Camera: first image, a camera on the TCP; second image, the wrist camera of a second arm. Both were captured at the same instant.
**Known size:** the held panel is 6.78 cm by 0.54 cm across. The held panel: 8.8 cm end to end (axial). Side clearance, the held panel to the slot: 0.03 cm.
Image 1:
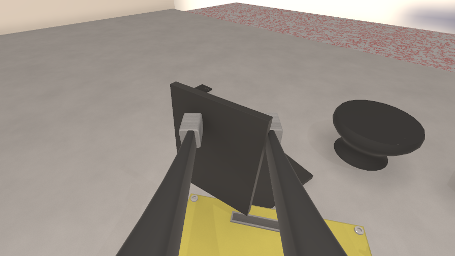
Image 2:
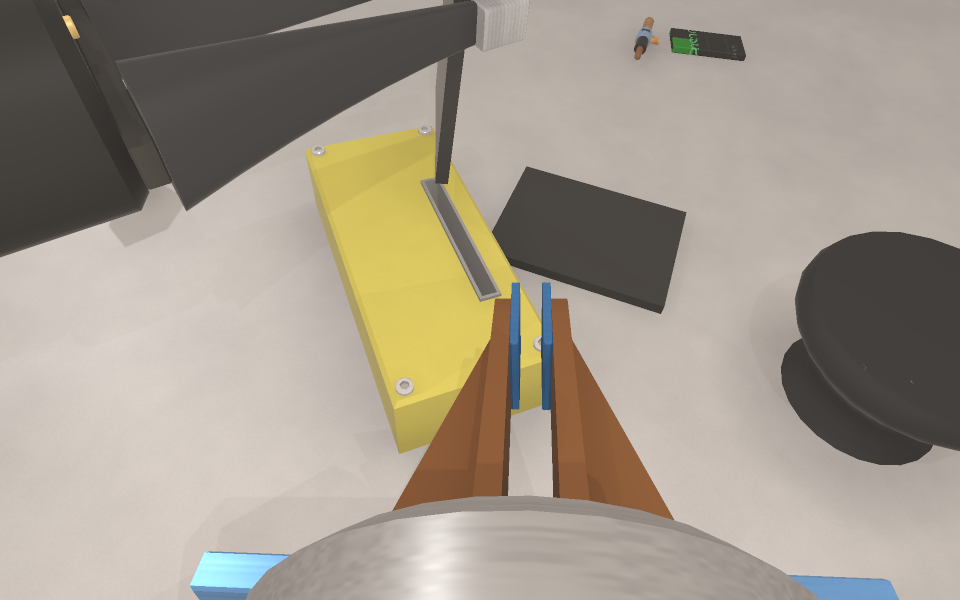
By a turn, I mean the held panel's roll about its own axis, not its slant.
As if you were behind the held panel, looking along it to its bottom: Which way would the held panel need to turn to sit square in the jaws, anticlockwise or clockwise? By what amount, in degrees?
31.1 degrees anticlockwise
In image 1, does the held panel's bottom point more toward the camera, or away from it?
Away
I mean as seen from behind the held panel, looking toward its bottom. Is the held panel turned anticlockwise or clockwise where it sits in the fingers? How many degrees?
31.1 degrees clockwise
